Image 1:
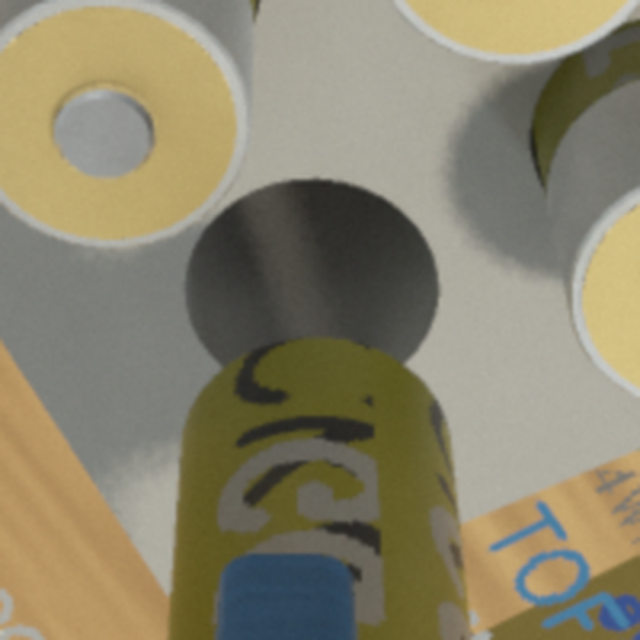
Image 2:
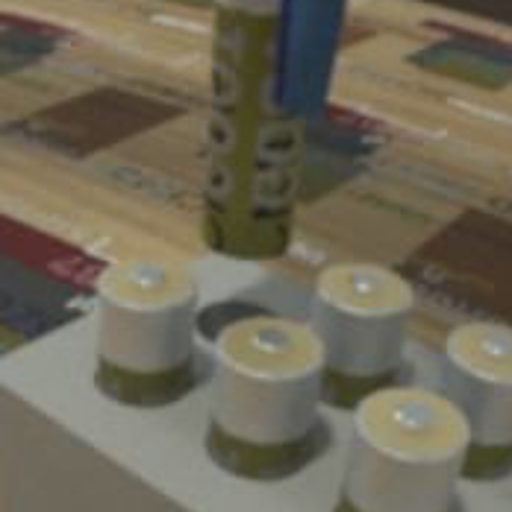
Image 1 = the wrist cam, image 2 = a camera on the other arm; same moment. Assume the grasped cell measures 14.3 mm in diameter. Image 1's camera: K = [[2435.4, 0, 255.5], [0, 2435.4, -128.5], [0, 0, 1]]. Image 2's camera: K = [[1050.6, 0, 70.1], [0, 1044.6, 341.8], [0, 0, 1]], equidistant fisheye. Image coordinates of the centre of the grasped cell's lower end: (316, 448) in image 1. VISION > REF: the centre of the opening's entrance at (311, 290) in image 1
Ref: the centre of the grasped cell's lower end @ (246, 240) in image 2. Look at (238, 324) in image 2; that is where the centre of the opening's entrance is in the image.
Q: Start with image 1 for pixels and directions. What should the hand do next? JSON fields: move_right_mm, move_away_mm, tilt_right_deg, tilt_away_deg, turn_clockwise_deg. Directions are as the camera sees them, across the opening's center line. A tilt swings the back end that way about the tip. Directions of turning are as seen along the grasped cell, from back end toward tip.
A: {"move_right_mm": -0.1, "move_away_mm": 0.0, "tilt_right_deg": 0, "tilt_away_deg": 0, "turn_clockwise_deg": 0}
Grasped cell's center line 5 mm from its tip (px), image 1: (317, 506)
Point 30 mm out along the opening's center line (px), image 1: (317, 626)
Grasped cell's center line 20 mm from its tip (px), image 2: (256, 122)
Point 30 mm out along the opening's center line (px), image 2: (253, 157)
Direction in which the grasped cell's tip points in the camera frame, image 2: [0.00, 0.83, 0.56]
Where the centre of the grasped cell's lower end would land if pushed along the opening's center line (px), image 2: (238, 324)
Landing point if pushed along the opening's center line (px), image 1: (313, 290)
